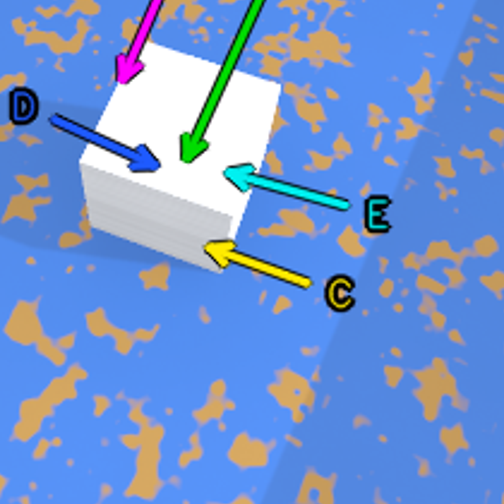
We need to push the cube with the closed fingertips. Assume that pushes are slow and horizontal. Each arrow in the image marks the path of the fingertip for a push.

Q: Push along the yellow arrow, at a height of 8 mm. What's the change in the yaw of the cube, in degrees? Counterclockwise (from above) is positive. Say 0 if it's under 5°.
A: -30

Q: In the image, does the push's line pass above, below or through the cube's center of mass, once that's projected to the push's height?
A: Below it

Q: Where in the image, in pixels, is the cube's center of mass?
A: (181, 158)

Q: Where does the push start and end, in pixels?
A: From (307, 283) to (209, 247)
